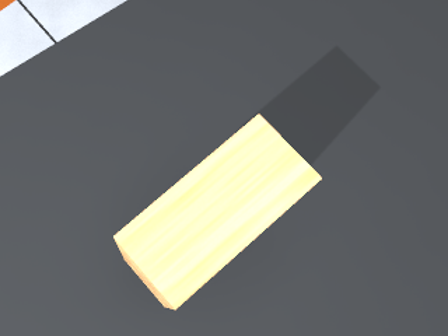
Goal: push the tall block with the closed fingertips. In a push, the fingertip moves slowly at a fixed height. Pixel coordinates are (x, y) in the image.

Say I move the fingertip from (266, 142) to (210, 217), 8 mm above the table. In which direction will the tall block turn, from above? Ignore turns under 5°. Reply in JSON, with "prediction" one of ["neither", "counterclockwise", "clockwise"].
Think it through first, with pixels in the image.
In the image, it goes mostly down.
The center of mass is at (203, 226). Projected to the push's height, it's at (195, 237).
The push's line passes through the center of mass.
Pushing down, through the center of mass, slides it with almost no turn.
Answer: {"prediction": "neither"}
